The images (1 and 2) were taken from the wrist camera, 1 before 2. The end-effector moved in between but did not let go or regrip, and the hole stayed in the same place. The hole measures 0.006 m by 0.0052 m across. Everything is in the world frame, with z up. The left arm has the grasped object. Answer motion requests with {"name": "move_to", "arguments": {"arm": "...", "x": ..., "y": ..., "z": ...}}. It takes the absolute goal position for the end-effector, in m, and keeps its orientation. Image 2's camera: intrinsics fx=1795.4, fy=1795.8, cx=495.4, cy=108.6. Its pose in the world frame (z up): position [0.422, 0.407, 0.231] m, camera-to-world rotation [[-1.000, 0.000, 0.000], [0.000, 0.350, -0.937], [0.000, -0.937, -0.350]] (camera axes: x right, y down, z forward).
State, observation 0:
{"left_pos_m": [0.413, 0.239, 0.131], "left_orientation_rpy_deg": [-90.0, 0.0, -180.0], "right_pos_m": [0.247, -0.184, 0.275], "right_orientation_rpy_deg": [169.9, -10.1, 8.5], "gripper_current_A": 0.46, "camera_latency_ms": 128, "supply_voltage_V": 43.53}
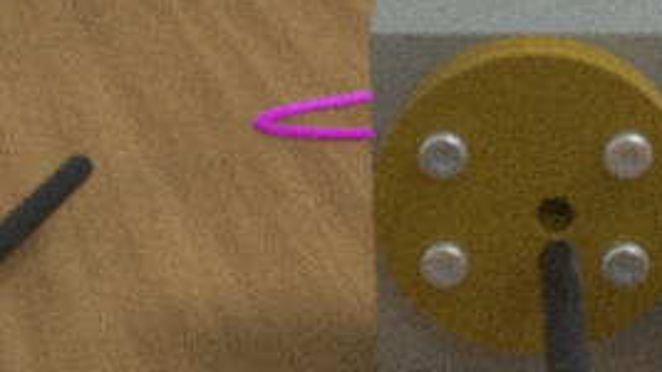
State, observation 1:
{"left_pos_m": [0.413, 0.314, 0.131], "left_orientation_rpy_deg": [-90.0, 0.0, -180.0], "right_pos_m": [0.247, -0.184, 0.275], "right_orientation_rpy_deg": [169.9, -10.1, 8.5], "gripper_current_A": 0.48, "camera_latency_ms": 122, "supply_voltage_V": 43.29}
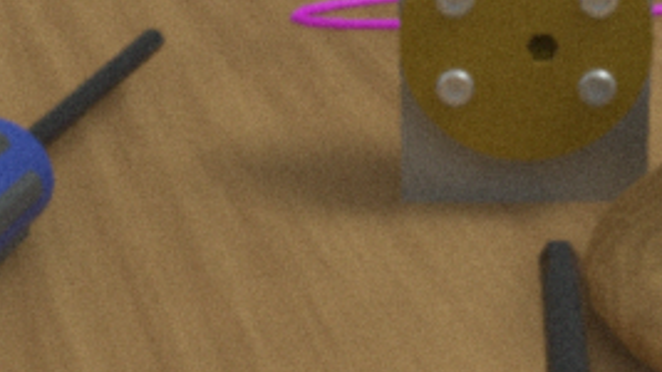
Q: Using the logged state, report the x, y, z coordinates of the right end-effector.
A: [0.247, -0.184, 0.275]
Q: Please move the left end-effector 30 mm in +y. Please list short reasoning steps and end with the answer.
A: Now at [0.413, 0.314, 0.131]
Move by [0.000, 0.030, 0.000]
x: 0.413 + 0.000 = 0.413
y: 0.314 + 0.030 = 0.344
z: 0.131 + 0.000 = 0.131
So: {"name": "move_to", "arguments": {"arm": "left", "x": 0.413, "y": 0.344, "z": 0.131}}
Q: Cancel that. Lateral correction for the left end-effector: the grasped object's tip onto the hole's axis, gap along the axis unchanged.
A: {"name": "move_to", "arguments": {"arm": "left", "x": 0.413, "y": 0.314, "z": 0.131}}
